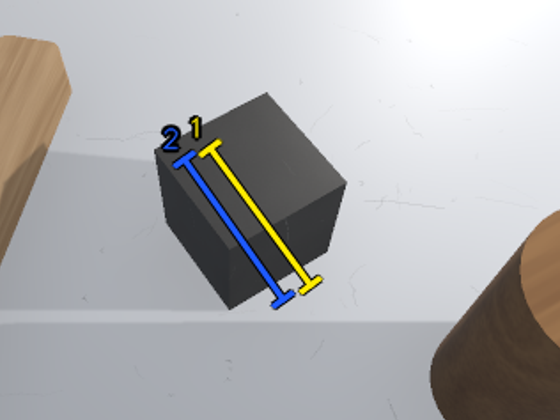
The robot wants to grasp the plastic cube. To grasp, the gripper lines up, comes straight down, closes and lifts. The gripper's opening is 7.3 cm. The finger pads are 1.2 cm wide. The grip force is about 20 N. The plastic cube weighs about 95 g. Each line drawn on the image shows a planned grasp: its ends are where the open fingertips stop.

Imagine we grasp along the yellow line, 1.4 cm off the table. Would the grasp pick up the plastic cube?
Yes.
